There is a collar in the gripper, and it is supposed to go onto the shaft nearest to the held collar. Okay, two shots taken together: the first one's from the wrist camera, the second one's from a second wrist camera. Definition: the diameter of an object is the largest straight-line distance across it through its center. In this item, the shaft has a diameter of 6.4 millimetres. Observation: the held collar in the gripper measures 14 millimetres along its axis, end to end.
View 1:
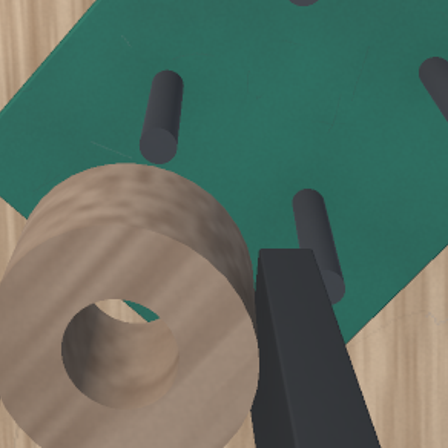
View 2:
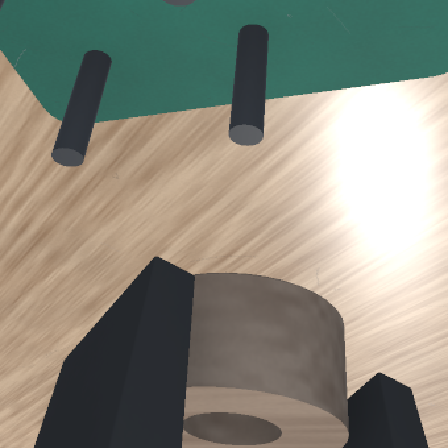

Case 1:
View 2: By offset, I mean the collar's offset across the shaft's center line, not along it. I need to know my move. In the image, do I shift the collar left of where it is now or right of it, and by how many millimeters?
Left of it, 1 mm

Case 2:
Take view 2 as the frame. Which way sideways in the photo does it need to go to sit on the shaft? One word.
left
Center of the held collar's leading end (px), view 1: [133, 275]
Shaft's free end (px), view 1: [158, 146]
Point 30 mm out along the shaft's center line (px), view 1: [141, 254]
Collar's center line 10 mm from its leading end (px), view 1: [123, 330]
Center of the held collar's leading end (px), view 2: [239, 321]
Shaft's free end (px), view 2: [245, 135]
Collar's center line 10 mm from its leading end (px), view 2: [233, 397]
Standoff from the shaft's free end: 33 mm
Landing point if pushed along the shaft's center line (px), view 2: [252, 134]
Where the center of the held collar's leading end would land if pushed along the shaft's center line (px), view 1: [153, 151]

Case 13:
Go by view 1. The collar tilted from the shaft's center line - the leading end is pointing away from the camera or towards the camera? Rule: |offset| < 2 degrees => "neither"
neither
